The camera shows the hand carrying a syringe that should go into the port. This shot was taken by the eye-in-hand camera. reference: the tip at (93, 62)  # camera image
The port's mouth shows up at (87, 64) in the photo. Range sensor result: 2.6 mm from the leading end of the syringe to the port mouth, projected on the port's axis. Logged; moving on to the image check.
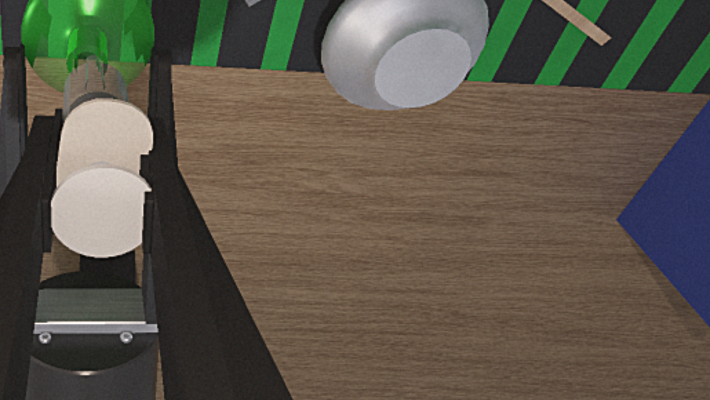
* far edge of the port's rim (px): (86, 77)
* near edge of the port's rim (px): (87, 51)
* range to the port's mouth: 20.5 cm
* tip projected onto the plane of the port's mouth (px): (93, 59)
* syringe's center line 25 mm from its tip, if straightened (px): (93, 93)
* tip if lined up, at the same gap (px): (87, 67)
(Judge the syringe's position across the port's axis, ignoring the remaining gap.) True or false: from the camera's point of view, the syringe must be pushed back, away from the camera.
True
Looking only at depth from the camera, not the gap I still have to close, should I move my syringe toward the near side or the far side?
Toward the far side.
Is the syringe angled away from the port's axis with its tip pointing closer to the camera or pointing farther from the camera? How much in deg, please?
1° closer
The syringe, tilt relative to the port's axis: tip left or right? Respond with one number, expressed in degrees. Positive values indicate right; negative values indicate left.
-2
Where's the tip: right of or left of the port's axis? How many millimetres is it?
2.0 mm right
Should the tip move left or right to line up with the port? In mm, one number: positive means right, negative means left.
-2.0
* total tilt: 2°
